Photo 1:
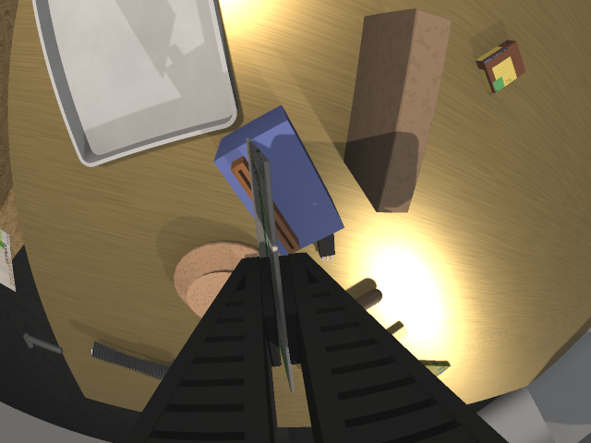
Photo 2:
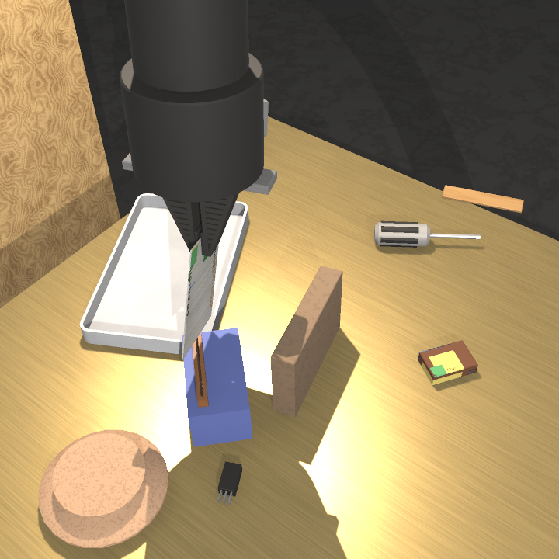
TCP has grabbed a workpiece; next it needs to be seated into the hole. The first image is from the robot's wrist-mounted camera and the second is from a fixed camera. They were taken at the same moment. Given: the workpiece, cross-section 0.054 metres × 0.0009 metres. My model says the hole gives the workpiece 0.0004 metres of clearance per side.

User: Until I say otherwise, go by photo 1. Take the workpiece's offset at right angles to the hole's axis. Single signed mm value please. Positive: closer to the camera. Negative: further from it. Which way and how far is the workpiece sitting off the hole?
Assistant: 14.7
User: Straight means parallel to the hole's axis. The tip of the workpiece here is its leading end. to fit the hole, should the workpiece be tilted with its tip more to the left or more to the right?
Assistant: right
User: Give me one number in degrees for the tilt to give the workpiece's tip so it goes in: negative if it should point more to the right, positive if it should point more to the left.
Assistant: -4°
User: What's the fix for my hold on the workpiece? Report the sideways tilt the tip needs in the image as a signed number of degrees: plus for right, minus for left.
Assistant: 4°
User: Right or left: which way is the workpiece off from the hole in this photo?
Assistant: It's off to the left.
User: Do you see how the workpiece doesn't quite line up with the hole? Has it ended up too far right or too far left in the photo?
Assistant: It's ended up too far left.
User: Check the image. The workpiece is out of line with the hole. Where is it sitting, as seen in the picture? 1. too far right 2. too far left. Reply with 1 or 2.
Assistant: 2
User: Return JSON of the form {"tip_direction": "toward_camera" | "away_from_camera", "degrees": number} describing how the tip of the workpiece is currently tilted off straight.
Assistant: {"tip_direction": "away_from_camera", "degrees": 15}
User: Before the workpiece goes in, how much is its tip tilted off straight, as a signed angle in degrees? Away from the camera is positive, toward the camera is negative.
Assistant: +15°
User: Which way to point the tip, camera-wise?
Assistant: Toward the camera.
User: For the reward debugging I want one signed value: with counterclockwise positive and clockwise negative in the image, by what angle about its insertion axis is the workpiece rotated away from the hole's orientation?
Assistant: -25°
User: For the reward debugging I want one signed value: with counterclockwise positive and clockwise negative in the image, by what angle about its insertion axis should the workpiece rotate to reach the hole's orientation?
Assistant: 25°
